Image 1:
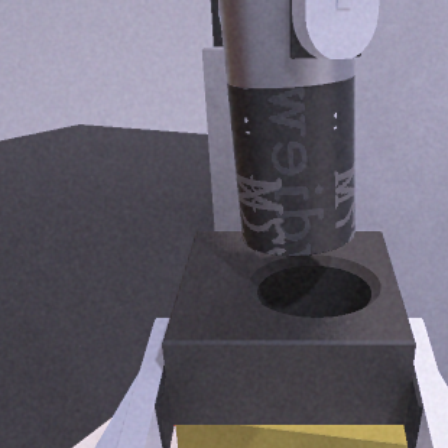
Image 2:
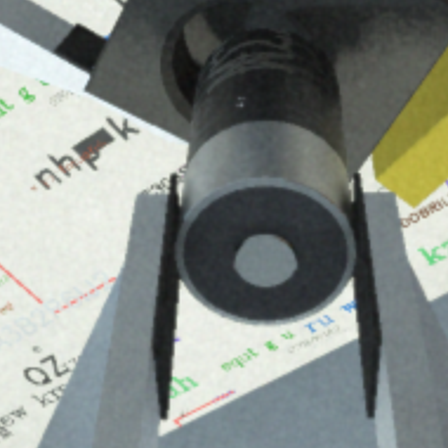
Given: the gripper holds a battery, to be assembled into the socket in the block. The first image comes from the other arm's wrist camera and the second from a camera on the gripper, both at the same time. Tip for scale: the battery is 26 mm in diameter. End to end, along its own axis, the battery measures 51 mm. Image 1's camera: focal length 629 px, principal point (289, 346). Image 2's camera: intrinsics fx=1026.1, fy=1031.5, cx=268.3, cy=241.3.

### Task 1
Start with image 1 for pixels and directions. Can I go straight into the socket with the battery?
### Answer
Not yet. Tilt the battery's back end 3 deg right and 3 deg to the near side, pivoting on its tip. Move the battery 4 mm right and 5 mm to the near side. Then guide it straight in.
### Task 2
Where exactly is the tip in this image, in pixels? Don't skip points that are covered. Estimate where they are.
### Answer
(298, 235)
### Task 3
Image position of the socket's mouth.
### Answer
(314, 283)
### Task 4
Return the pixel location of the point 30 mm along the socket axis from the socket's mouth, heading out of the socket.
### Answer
(317, 154)
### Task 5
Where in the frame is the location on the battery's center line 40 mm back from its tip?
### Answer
(288, 44)
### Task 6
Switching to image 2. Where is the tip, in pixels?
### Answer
(267, 94)
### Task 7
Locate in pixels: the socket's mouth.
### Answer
(240, 72)
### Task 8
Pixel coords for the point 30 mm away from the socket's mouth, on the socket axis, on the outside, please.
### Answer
(221, 156)
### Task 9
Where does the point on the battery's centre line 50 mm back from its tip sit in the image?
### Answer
(265, 257)
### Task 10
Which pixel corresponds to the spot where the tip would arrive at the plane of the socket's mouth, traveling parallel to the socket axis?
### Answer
(272, 69)
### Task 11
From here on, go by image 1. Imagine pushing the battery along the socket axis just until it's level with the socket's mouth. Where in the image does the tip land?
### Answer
(298, 274)
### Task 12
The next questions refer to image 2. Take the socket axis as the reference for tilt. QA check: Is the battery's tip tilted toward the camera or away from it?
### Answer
The tip is tilted 2° away from the camera.
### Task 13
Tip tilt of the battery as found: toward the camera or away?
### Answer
As found, the tip is tilted 2° away from the camera.
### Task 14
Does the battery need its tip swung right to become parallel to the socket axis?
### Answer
Yes
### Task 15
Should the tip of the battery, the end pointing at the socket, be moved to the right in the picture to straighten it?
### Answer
Yes
